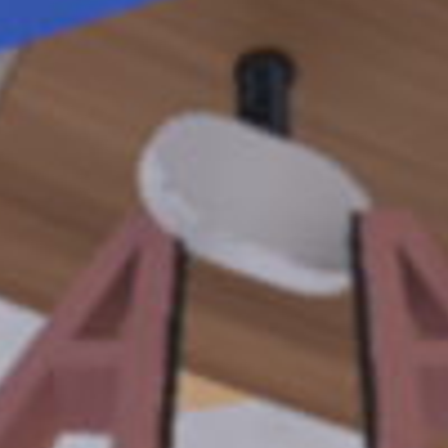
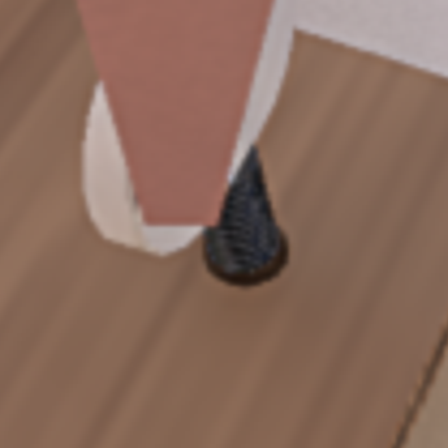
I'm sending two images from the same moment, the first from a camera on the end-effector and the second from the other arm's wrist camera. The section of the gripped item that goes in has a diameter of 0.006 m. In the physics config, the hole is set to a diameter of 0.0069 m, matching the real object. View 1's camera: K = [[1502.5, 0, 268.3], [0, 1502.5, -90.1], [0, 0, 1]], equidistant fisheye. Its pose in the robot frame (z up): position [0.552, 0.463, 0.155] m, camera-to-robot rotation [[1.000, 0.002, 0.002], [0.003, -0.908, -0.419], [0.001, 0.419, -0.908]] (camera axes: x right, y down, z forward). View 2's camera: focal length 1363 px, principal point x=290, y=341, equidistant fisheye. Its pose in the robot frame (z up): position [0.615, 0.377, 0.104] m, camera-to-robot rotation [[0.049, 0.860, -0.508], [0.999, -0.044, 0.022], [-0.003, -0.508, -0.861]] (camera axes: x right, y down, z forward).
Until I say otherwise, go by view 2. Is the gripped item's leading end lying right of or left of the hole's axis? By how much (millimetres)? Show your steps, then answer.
Tip at x=244, y=245, hole at x=246, y=250
Gap along the axis ≈ 0.4 mm
Pushed straight in, it lands at x=244, y=248
Its miss has a component of 1.7 px left
Scale that way ≈ 12.17 px/mm
Offset = 1.7 / 12.17 = 0.1 mm
So: Left, 0.1 mm
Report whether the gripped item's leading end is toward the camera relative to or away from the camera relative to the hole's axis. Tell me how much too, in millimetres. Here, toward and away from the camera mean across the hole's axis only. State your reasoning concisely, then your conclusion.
View 2: tip at x=244, y=245, hole at x=246, y=250
View 1: tip at x=262, y=77, hole at x=264, y=74
Let g be the gap along the axis, d the offset away from view 2's camera, and s the offset to the right in view 2
s ≈ -0.1 mm
In view 2 it looks 0.4 mm out along the axis: 0.57 g + 0.82 d = 0.4
In view 1 it looks -0.2 mm across the axis (right is positive): -1.0 d - 0.01 s = -0.2
Solving: g = 0.4 mm, d = 0.2 mm
So: Away, 0.2 mm
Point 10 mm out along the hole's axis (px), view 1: x=264, y=122
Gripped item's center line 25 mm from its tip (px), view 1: x=262, y=234
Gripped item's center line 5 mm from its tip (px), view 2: x=234, y=210
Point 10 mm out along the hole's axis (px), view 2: x=242, y=176
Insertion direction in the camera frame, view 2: [0.00, 0.51, 0.86]
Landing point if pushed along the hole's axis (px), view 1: x=262, y=75
